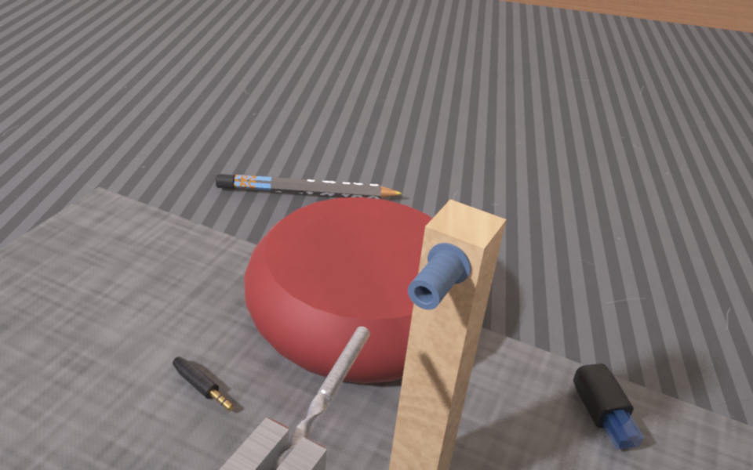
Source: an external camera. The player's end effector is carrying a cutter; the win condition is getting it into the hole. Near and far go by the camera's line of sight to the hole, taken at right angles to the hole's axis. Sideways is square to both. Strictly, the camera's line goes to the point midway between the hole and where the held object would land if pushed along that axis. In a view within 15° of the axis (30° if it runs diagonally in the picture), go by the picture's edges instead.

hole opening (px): [423, 295]
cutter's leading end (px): [363, 331]
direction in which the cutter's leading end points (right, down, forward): [0.37, -0.53, 0.77]
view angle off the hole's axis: 44°
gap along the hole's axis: 2.8 mm
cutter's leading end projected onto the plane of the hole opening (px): [368, 326]
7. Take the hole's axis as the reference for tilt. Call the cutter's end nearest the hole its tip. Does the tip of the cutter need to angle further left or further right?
Further right
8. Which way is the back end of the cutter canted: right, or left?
It's canted right.
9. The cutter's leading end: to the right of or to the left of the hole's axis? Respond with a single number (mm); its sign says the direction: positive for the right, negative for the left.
-6.9
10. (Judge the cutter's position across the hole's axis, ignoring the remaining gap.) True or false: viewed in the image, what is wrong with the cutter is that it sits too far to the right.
False
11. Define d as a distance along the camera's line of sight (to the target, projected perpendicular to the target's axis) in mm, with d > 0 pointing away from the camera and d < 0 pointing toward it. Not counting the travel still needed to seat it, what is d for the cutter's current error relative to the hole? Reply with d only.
26.2
